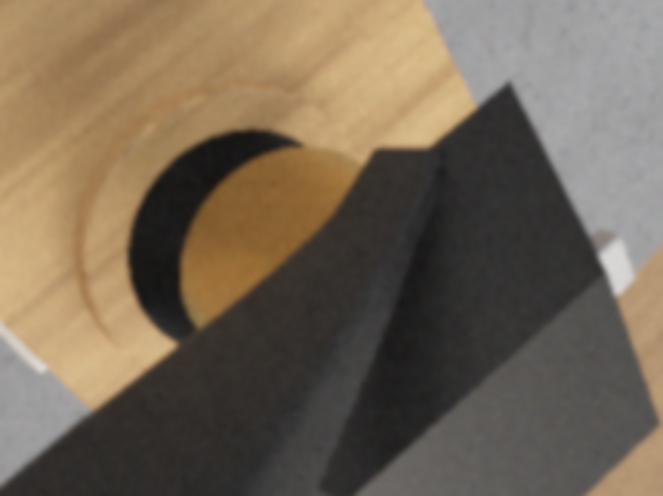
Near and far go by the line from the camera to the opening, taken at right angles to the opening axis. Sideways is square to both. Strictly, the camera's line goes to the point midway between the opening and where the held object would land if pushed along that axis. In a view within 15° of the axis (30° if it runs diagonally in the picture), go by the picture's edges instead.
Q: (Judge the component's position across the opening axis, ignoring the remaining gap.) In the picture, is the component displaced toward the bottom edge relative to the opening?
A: No

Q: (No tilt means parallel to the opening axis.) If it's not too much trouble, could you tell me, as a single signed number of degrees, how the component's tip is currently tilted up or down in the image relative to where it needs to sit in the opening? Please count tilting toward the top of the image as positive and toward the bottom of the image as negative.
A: +5.4°

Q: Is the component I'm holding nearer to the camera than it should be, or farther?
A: It's nearer than it should be.

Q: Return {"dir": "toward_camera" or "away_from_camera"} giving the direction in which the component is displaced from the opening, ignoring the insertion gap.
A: {"dir": "toward_camera"}

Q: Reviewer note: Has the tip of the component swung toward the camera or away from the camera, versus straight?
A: The tip has swung 7.2° toward the camera.
